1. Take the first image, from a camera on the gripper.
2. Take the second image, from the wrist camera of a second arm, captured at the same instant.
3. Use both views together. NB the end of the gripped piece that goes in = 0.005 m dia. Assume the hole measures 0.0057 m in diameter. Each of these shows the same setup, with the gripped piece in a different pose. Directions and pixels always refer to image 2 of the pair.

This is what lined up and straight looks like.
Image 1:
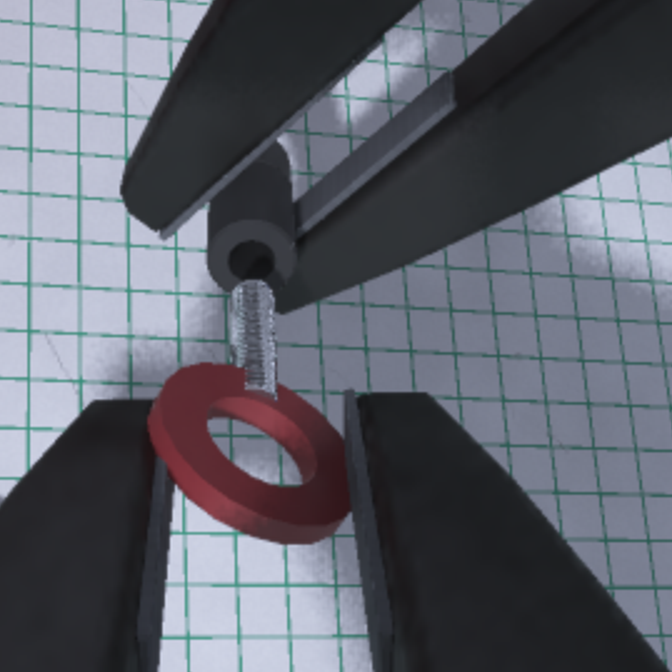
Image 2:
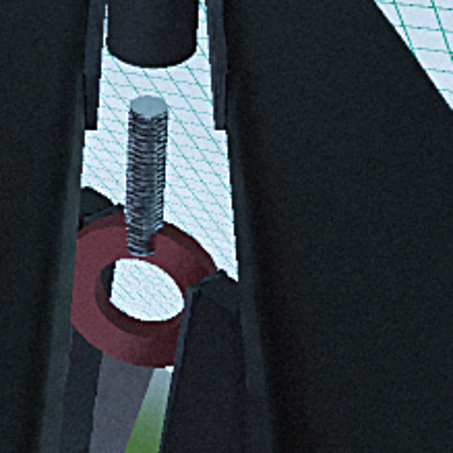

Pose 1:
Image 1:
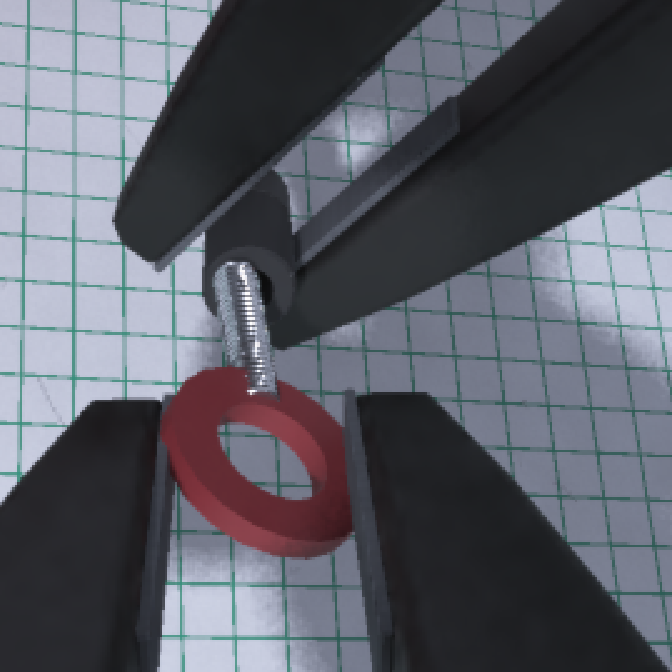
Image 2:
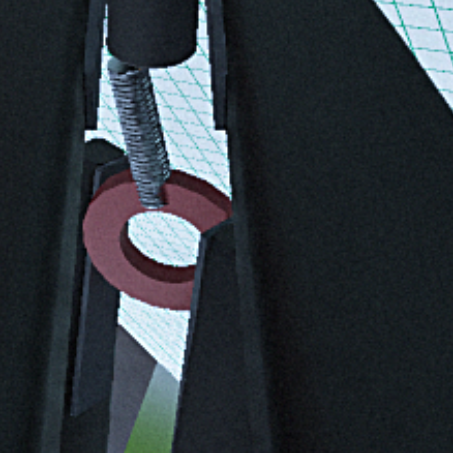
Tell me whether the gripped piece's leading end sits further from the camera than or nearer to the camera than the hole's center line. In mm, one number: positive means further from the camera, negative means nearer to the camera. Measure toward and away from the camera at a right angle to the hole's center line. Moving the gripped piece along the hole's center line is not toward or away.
-0.9
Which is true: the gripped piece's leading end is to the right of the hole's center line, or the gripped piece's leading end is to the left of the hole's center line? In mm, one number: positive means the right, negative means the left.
-2.9
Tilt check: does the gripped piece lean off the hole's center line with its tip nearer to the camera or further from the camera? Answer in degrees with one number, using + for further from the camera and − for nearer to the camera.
-4

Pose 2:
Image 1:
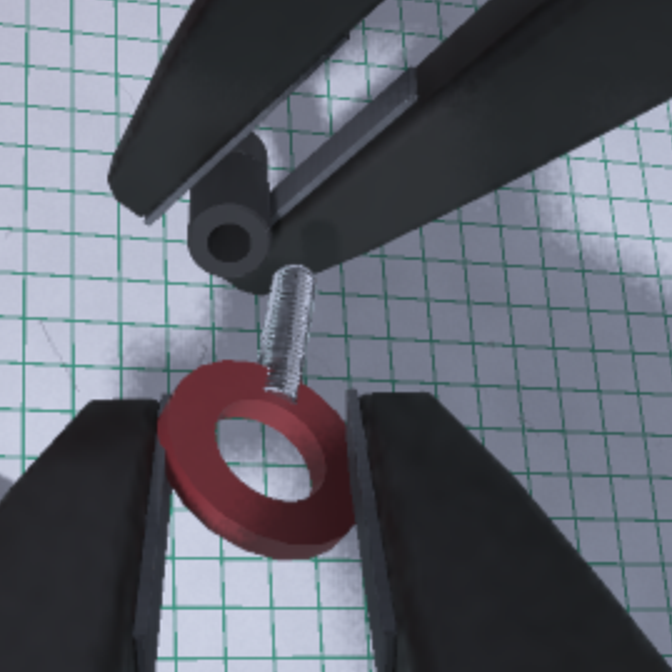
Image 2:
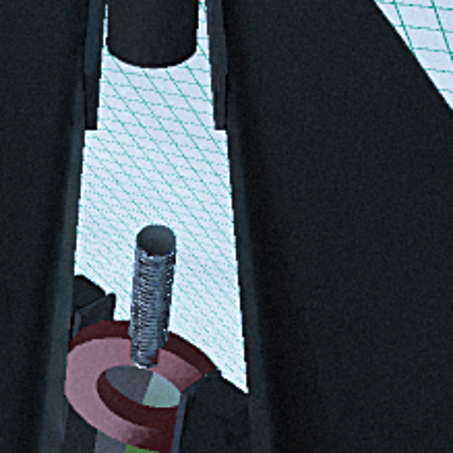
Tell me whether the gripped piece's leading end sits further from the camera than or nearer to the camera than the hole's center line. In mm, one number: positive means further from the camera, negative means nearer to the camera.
-9.6
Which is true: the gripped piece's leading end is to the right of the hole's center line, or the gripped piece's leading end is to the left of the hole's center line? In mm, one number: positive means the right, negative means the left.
1.6
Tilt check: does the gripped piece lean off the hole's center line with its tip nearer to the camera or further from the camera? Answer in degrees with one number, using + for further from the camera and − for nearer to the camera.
-11

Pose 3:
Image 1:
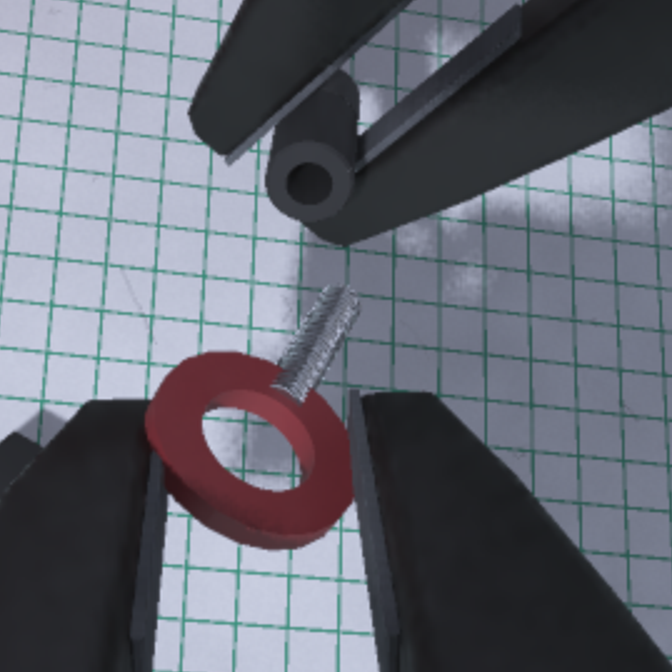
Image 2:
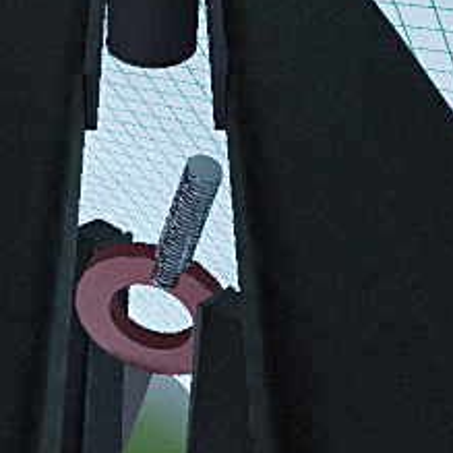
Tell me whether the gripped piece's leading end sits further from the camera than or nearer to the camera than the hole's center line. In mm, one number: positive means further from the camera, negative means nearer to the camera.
1.2
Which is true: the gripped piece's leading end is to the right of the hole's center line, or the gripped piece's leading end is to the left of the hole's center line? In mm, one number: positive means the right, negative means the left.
7.3
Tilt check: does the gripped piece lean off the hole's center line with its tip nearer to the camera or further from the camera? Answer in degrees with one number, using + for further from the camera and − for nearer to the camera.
-10

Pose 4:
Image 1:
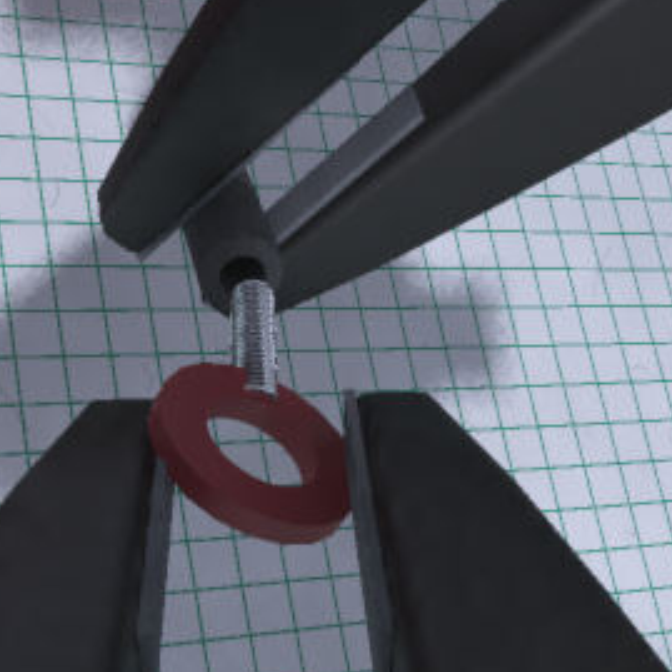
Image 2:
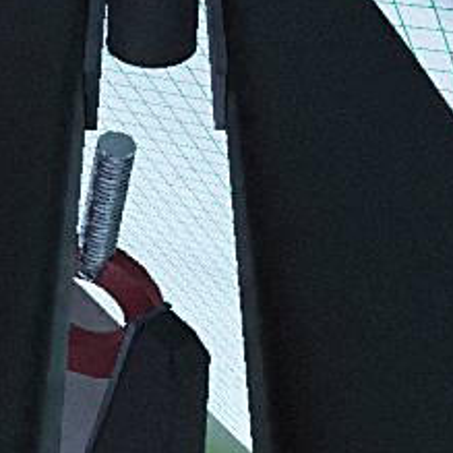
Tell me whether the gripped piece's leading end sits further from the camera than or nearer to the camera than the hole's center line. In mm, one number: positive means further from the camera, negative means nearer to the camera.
-2.5
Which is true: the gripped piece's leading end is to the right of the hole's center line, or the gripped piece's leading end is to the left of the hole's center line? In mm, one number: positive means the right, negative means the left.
-3.7
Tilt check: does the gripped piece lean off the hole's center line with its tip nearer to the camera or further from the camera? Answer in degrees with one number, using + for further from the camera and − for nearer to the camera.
-7
